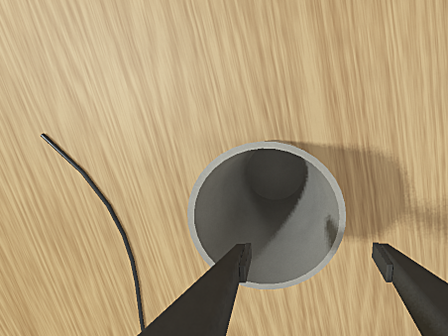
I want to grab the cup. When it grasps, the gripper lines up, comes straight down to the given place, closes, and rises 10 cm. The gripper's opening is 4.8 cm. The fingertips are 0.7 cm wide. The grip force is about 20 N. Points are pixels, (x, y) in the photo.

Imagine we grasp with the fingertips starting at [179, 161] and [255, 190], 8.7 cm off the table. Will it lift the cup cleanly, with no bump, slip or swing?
Yes
